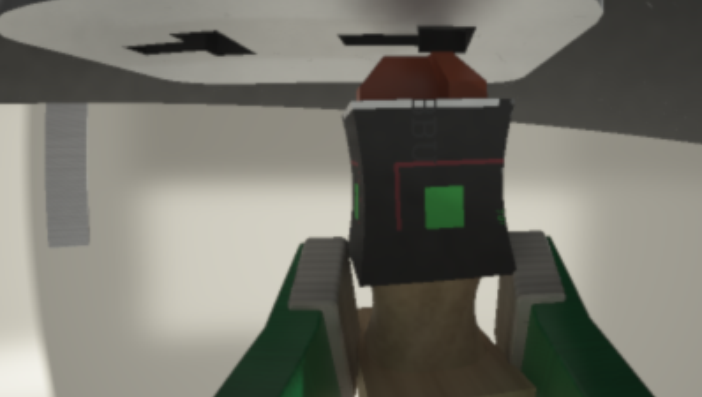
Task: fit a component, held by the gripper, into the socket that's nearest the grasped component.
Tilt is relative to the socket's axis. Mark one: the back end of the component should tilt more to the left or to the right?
left

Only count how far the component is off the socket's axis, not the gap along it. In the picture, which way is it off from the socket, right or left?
right
